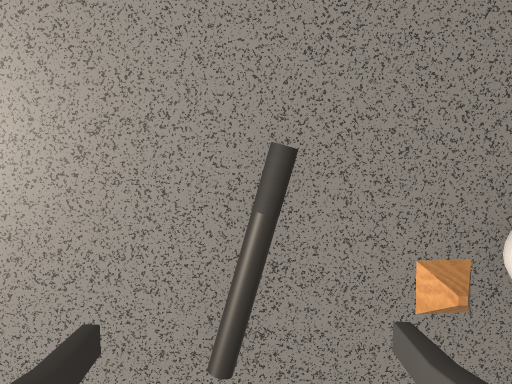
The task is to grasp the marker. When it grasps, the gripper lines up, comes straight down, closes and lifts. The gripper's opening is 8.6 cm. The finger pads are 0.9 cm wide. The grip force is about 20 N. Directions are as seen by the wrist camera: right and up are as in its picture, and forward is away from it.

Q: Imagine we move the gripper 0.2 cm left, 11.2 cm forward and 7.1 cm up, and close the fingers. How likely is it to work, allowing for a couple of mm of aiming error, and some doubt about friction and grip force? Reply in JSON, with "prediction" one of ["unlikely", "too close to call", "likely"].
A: {"prediction": "likely"}

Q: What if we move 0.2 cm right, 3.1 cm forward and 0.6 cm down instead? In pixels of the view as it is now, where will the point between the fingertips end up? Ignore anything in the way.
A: (254, 323)

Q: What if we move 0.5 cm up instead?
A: (247, 320)

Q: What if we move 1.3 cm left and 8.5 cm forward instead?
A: (224, 277)

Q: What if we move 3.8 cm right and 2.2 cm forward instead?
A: (359, 316)

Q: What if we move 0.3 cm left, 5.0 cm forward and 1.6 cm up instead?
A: (243, 257)

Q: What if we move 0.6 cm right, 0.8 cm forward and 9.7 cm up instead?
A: (267, 21)

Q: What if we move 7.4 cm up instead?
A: (247, 87)
